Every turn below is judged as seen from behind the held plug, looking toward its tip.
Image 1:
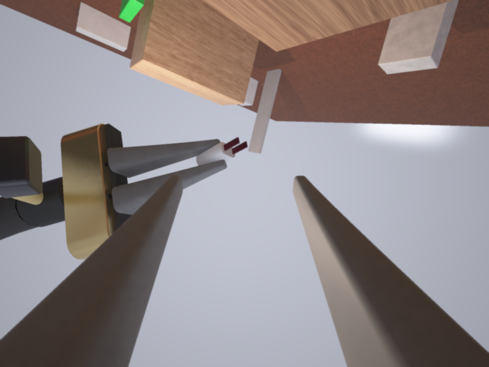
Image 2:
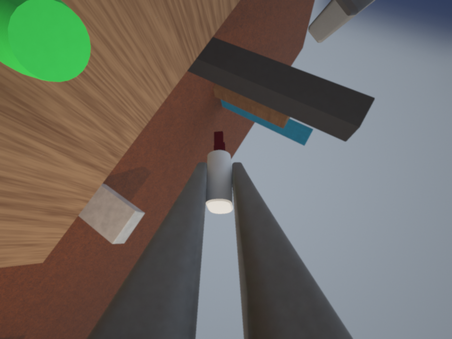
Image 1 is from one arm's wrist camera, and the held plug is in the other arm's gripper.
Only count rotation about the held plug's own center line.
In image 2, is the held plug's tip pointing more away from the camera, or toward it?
away
